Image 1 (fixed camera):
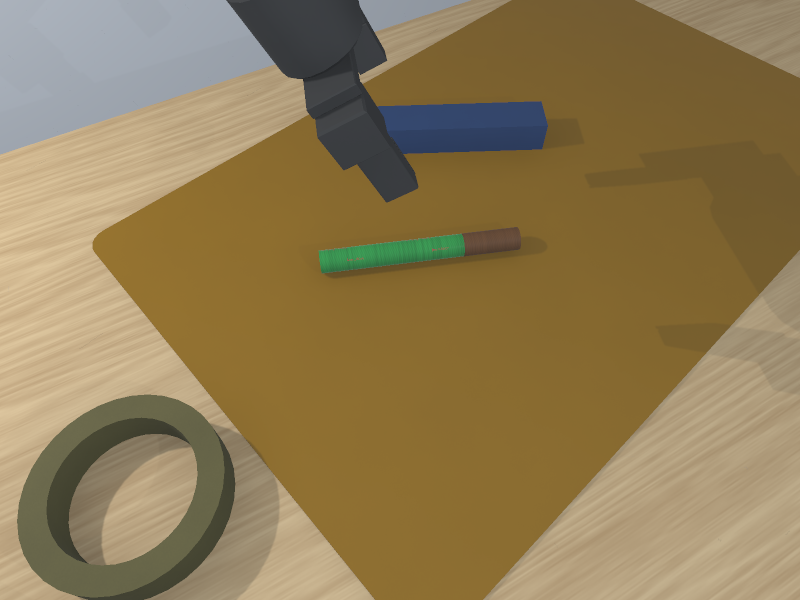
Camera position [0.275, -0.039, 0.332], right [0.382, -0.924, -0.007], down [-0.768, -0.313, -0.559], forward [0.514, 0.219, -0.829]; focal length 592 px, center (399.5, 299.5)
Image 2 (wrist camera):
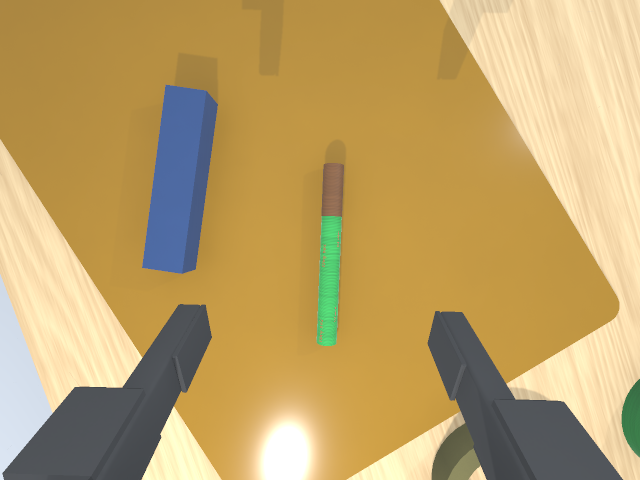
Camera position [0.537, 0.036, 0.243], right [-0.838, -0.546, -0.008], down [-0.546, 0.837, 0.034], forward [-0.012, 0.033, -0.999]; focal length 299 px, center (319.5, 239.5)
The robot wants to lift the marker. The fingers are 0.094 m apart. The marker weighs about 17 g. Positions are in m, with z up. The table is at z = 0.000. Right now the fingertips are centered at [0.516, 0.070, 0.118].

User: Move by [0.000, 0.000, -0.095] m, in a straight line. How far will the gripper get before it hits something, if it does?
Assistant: All the way

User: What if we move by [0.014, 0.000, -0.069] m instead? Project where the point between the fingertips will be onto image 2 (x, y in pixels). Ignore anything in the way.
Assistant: [302, 279]

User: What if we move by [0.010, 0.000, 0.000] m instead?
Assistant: [299, 310]

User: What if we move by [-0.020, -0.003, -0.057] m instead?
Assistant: [350, 307]

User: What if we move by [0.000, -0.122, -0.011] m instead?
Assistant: [469, 89]
